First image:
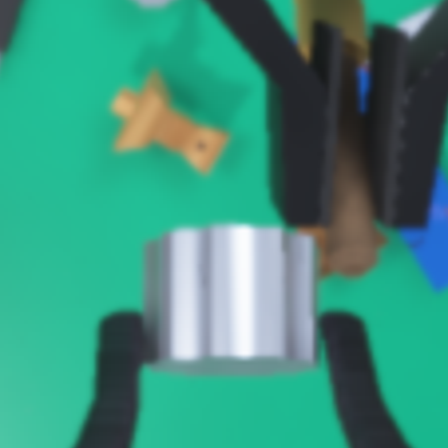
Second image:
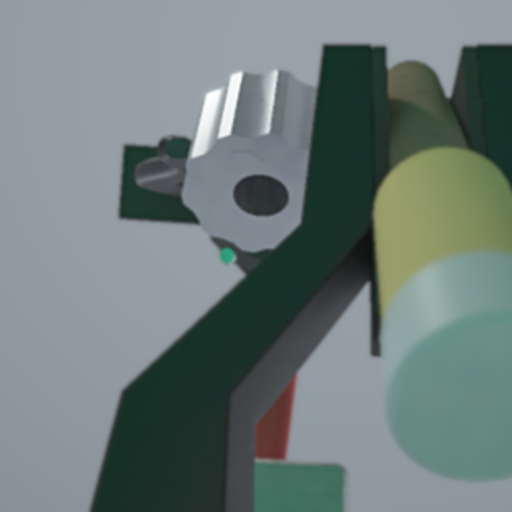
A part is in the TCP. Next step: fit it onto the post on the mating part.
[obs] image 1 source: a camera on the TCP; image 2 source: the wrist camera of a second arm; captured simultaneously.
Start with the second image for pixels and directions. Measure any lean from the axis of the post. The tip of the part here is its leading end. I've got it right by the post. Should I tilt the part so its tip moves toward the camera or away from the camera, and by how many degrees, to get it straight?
Tip toward the camera, 18.8°
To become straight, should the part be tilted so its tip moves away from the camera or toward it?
It should be tilted so its tip moves toward the camera.
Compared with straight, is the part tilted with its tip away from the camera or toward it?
It's tilted with its tip away from the camera.
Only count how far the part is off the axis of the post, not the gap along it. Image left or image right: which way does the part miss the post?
Image left
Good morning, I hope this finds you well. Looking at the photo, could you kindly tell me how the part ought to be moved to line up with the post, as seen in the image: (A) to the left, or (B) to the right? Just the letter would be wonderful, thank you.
B
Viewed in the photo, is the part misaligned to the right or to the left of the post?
Left
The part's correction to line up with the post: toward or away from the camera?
Toward
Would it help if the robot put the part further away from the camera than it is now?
No
